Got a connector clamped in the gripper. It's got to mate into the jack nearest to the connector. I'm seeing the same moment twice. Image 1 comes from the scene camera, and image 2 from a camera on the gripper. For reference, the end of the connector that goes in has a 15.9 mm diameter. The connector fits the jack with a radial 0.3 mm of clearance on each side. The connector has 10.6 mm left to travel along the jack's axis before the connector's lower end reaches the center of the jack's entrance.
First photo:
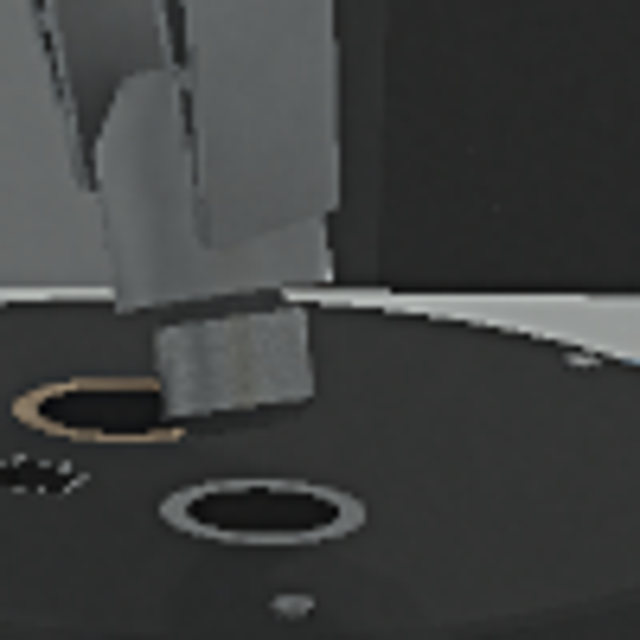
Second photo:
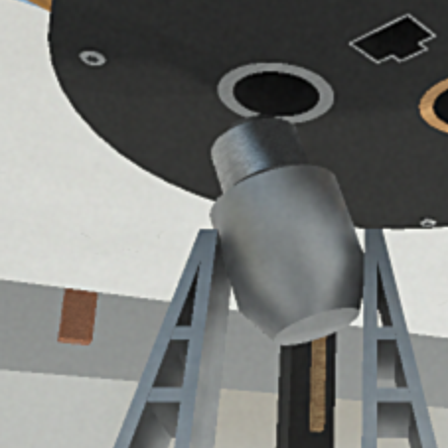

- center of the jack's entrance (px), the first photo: [263, 511]
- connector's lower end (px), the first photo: [243, 430]
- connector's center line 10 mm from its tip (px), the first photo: [229, 335]
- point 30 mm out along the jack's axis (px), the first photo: [271, 238]
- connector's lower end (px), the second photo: [251, 132]
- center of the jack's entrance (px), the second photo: [276, 95]
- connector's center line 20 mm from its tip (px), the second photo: [284, 230]
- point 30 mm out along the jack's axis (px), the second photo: [269, 243]
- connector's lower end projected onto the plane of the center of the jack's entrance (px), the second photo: [254, 81]
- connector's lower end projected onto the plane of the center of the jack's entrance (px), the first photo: [240, 526]
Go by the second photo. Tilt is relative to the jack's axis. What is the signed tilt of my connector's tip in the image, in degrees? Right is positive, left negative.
-19°
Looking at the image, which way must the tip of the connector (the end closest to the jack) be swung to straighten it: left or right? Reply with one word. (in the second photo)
right
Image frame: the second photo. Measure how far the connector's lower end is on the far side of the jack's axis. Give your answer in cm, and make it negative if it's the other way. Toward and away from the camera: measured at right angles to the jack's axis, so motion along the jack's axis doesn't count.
-0.4
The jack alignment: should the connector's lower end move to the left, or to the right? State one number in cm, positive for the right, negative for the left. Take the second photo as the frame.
+0.4
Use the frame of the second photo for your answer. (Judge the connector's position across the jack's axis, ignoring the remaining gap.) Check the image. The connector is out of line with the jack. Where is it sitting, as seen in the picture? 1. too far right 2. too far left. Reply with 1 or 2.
2
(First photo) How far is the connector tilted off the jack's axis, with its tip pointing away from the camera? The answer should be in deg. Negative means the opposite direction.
-17
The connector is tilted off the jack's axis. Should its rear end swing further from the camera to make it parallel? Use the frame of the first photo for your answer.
no
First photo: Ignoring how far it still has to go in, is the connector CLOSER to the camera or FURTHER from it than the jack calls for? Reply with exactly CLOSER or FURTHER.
CLOSER
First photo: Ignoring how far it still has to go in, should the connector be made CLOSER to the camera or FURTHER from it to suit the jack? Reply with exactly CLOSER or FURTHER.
FURTHER
